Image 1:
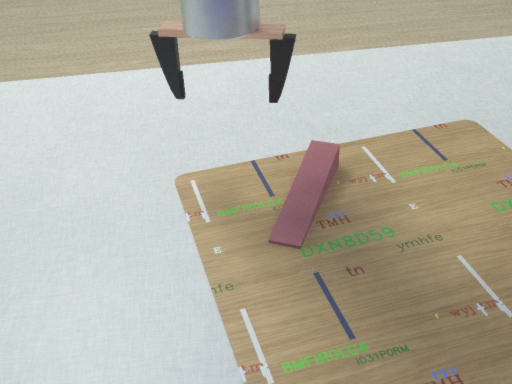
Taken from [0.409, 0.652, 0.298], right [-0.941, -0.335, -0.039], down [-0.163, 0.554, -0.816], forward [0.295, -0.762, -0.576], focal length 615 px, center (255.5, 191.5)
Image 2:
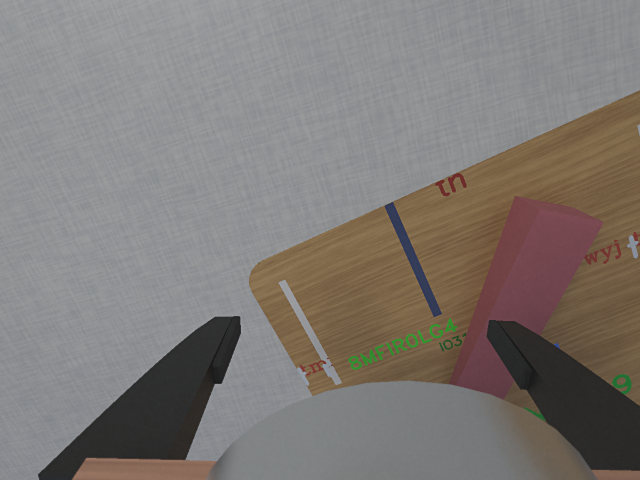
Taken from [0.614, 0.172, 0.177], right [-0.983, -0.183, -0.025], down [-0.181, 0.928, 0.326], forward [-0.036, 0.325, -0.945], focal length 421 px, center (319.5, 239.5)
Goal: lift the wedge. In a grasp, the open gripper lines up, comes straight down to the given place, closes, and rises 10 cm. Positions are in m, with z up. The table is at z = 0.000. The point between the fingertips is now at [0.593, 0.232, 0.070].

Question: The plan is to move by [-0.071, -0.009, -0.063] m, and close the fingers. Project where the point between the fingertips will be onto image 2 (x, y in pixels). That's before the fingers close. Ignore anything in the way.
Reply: [517, 260]

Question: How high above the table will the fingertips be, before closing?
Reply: 0.006 m

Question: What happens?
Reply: It's held firmly, and lifts cleanly.

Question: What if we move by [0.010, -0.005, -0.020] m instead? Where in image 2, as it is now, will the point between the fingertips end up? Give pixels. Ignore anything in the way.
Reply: [332, 274]

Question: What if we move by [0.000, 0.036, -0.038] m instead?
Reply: [337, 353]

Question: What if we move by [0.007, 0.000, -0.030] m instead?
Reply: [339, 279]

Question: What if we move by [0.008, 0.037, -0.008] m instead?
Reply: [314, 405]

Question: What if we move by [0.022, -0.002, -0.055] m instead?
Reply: [302, 242]

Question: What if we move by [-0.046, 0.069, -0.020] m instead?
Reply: [437, 472]
